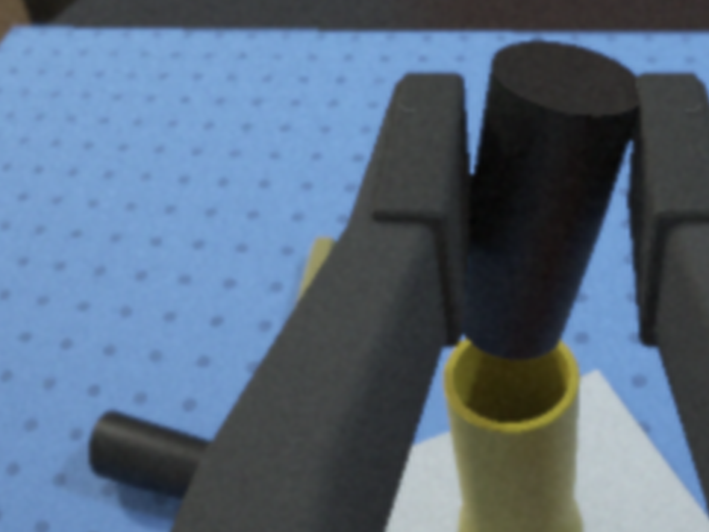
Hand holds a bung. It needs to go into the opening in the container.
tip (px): [509, 321]
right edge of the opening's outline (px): [570, 371]
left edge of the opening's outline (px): [452, 377]
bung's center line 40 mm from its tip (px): [560, 107]
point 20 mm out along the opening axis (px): [507, 304]
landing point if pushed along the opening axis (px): [512, 384]
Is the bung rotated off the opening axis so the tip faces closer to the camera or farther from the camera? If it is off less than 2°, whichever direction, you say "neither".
closer
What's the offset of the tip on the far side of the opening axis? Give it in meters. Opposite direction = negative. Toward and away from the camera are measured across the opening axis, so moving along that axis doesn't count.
-0.002
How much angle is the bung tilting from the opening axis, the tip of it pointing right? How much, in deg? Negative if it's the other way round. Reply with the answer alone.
-12.1
